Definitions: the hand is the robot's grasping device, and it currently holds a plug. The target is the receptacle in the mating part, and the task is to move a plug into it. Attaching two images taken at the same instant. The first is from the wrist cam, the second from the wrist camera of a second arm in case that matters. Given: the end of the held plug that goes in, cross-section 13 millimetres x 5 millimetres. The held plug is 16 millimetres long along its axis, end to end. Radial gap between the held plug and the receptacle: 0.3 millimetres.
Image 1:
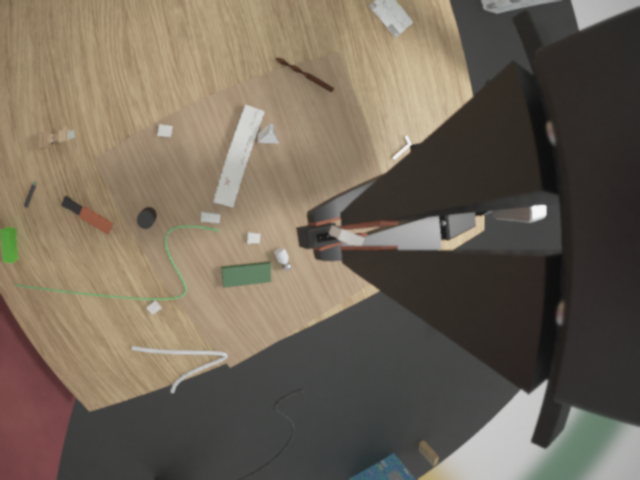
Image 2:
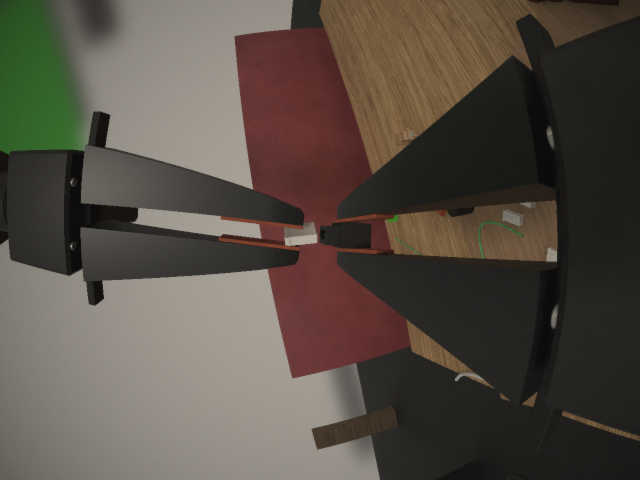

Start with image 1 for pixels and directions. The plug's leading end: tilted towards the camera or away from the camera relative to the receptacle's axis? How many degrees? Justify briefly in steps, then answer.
Leading end at [339, 233]
10 mm back along its center line: [346, 236]
If it were straight, that would be at [348, 234]
The difference has a component of 0.7 px towards the camera
At about 1.57 px/mm, that's 0.7 / 1.57 = 0.4 mm
Its back end leans asin(0.4 / 10) = 2° that way, so its leading end points away from the camera
Answer: 2 deg away
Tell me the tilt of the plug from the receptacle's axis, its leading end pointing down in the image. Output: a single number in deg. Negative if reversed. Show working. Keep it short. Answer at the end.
Leading end at [339, 233]
10 mm back along its center line: [346, 236]
If it were straight, that would be at [348, 234]
The difference has a component of 2.4 px down in the image
At about 1.8 px/mm, that's 2.4 / 1.8 = 1.3 mm
Its back end leans asin(1.3 / 10) = 7° that way, so its leading end points up in the image
Answer: -7
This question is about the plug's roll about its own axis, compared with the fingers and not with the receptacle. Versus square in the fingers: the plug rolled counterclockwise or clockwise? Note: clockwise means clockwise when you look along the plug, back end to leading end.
clockwise
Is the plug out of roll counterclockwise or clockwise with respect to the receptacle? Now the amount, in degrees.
29 deg clockwise
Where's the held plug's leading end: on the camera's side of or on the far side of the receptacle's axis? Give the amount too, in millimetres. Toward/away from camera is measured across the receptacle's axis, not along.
5.4 mm to the far side
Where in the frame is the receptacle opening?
[327, 236]
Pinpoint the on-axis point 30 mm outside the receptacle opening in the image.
[352, 241]
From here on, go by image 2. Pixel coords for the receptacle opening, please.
[322, 234]
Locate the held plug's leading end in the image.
[315, 232]
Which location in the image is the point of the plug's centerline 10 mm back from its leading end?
[296, 234]
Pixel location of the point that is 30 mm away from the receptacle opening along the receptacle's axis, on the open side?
[266, 234]
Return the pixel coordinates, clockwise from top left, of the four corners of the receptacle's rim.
[320, 229], [325, 229], [325, 240], [320, 239]
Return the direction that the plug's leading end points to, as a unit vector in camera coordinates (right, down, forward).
[0.99, -0.10, 0.10]
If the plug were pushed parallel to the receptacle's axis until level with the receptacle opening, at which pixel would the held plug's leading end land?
[325, 232]
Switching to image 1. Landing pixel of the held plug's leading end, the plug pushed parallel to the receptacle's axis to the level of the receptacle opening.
[336, 232]
